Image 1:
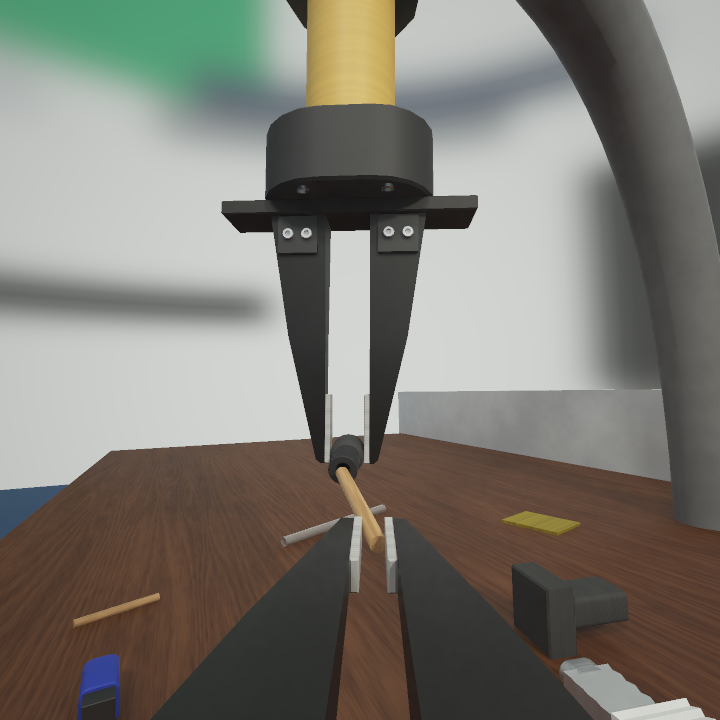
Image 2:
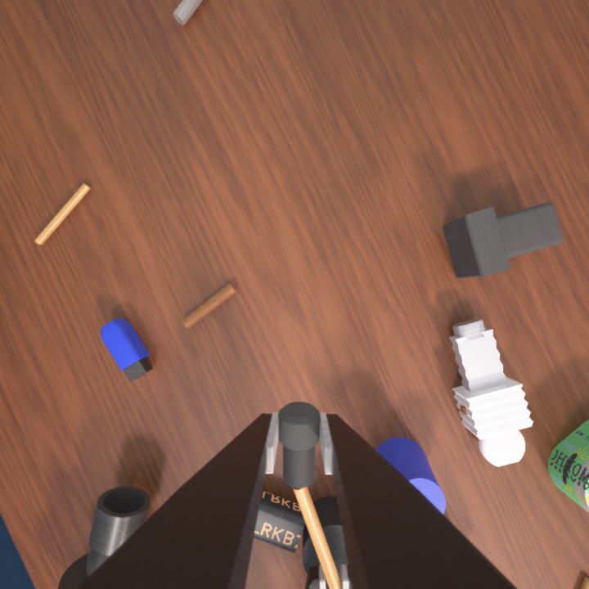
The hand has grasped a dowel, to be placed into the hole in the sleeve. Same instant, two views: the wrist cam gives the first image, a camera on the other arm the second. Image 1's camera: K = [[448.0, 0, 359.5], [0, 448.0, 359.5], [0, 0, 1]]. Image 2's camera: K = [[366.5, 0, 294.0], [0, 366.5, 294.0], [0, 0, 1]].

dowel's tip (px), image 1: (342, 473)
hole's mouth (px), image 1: (342, 470)
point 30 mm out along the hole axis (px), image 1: (332, 503)
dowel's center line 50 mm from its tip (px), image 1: (378, 543)
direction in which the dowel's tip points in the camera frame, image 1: [-0.23, -0.14, 0.96]
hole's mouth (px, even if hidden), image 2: (298, 477)
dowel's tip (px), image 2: (299, 484)
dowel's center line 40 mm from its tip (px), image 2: (330, 570)
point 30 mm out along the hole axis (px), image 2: (298, 549)
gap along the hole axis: 2.8 mm
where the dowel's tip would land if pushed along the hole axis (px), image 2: (299, 477)
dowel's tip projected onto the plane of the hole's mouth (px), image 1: (342, 470)
